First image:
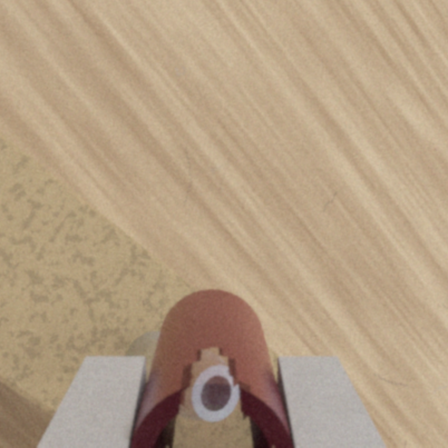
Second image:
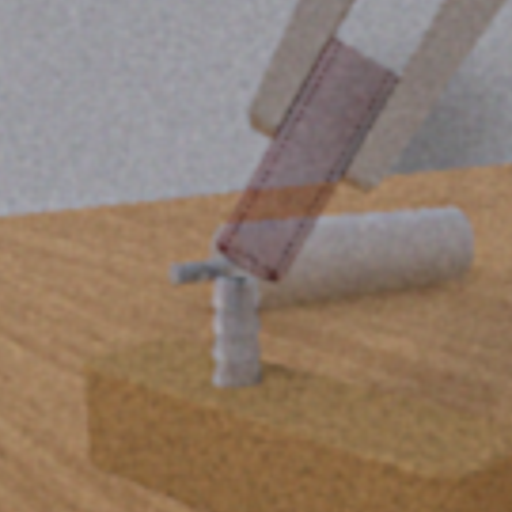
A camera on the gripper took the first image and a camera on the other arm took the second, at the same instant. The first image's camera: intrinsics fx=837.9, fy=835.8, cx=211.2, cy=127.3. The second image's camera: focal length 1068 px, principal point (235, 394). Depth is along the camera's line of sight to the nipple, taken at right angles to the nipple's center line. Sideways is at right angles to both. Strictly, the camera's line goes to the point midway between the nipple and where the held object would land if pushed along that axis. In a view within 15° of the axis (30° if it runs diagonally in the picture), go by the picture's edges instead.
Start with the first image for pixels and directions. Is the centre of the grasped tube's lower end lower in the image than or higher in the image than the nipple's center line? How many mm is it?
6.4 mm higher
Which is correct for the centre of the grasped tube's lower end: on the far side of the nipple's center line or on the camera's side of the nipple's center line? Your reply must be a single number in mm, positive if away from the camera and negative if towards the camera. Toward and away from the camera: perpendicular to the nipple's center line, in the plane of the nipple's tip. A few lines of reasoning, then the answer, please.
The first image: leading end at (211, 341), nipple at (216, 393)
The second image: leading end at (248, 263), nipple at (235, 279)
Let g be the gap along the axis, d the offset away from the first image's camera, and s the offset downward in the first image
s ≈ -6.4 mm
In the first image it looks -3.5 mm out along the axis: 0.55 g + 0.83 d + 0.04 s = -3.5
In the second image it looks 3.1 mm out along the axis: 0.98 g + 0.11 d + 0.16 s = 3.1
Solving: g = 5.0 mm, d = -7.2 mm
Final answer: -7.2
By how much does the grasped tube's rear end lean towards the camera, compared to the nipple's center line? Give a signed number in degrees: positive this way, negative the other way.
26
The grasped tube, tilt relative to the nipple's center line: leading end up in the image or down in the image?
Up
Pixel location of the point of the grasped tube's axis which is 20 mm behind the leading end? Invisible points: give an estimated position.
(211, 384)
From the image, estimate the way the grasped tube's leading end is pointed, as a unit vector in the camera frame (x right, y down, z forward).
[0.00, 0.00, 1.00]
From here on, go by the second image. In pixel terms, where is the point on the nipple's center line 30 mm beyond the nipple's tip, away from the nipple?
(233, 128)
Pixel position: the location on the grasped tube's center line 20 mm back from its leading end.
(299, 172)
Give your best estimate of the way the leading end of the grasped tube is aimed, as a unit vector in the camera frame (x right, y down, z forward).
[-0.48, 0.82, 0.30]
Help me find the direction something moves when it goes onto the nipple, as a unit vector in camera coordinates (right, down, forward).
[0.01, 0.95, 0.30]
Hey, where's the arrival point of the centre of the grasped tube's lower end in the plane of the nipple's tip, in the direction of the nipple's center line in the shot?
(248, 289)
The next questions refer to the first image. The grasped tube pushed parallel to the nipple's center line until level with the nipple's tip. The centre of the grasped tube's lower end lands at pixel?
(194, 334)
